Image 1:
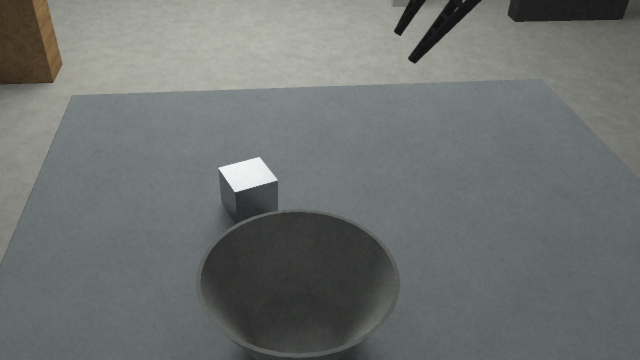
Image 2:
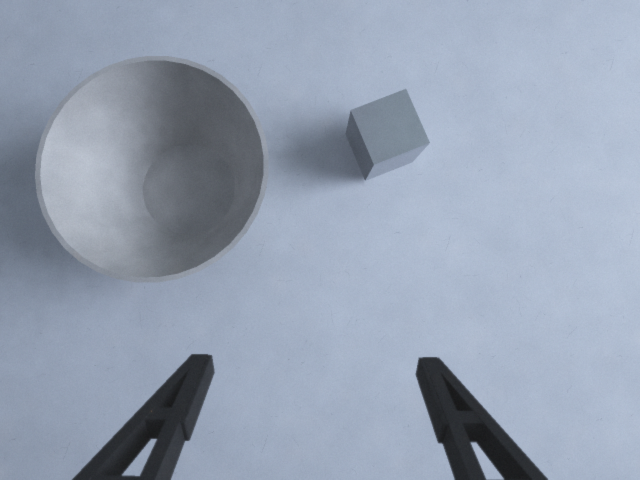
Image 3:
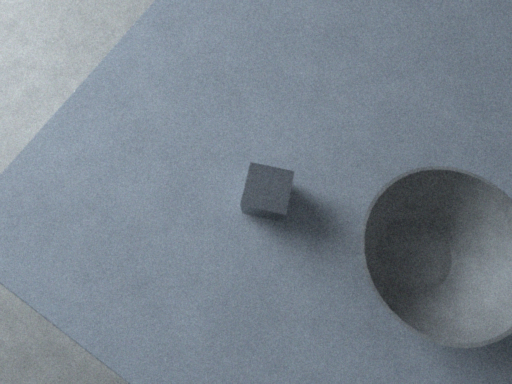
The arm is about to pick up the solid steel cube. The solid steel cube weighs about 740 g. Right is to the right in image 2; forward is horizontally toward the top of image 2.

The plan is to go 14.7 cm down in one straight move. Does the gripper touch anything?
No
